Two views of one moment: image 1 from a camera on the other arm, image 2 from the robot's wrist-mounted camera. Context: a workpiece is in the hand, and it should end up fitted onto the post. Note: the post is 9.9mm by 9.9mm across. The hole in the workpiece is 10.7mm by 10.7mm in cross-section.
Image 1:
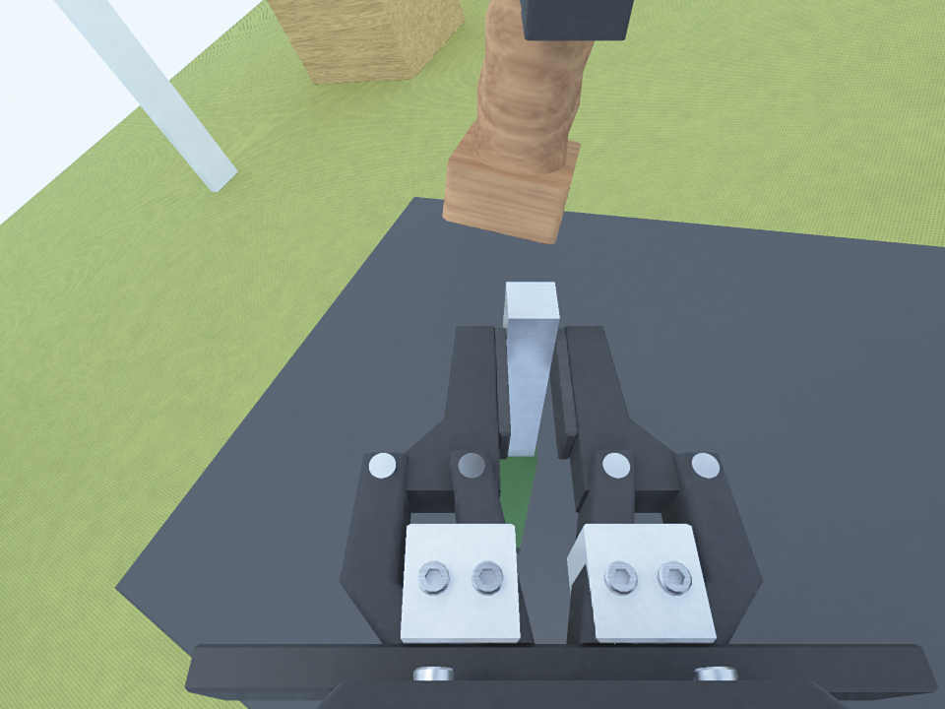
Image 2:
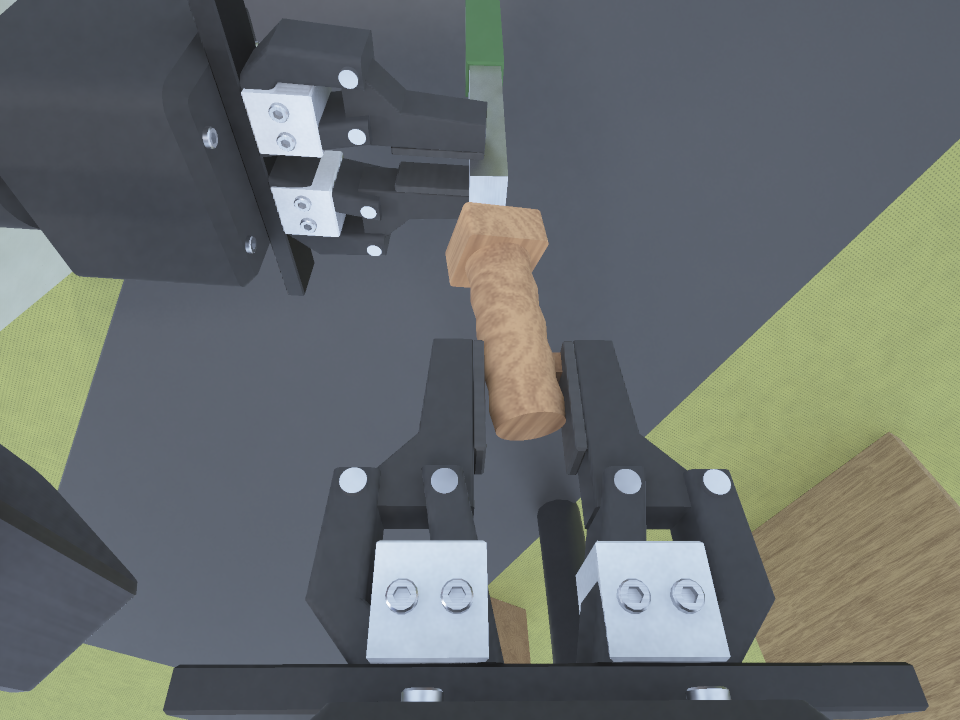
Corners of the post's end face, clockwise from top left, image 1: (506, 282), (554, 282), (559, 318), (508, 318)
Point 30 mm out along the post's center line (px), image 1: (549, 166)
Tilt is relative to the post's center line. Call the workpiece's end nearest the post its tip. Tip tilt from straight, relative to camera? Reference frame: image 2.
7.1° toward the camera.
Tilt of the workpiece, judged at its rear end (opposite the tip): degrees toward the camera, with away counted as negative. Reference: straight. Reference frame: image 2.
-7.1°
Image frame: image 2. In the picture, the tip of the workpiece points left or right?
left
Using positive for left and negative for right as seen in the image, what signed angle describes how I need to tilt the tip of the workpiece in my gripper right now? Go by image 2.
-7.3°
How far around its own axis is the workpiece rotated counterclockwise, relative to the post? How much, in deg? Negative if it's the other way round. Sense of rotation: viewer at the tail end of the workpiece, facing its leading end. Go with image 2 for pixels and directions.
-14.8
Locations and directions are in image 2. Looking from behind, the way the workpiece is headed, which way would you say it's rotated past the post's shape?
Clockwise.
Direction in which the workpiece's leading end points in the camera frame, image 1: [-0.11, 0.73, 0.68]
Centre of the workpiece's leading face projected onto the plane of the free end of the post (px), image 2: (489, 172)
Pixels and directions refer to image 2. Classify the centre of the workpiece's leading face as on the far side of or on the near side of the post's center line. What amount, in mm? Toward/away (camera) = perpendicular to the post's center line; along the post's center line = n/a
Near side, 6.1 mm
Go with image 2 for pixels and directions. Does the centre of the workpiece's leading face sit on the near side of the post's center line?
Yes
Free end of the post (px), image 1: (532, 299)
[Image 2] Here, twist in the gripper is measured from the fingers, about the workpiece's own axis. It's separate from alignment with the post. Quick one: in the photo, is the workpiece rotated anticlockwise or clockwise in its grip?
It's rotated clockwise in its grip.
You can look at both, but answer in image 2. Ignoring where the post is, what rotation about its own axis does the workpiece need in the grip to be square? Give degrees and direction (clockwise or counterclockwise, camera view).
15.2° counterclockwise
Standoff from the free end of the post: 22.4 mm
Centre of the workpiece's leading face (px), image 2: (491, 232)
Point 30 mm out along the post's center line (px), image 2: (491, 274)
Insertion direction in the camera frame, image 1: [0.00, 0.63, 0.78]
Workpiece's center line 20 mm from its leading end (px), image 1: (530, 82)
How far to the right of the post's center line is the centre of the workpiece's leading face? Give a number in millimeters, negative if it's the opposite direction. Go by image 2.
0.4
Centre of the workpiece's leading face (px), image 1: (508, 206)
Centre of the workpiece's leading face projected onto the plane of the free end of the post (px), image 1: (501, 300)
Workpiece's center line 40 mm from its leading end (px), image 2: (522, 384)
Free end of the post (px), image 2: (488, 191)
